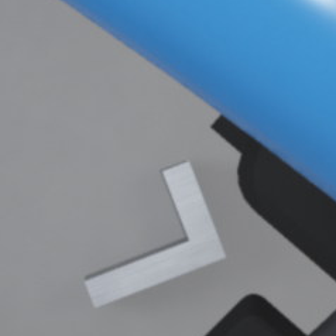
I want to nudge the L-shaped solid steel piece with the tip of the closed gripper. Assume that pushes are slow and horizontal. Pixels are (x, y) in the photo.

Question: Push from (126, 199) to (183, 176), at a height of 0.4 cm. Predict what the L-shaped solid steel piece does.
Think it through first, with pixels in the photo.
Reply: In the photo, it goes mostly right.
The center of mass is at (165, 243).
The push's line passes above the center of mass.
Pushing right, above the center of mass, turns it clockwise.
Answer: It slides, and turns clockwise by about 20° (seen from above).
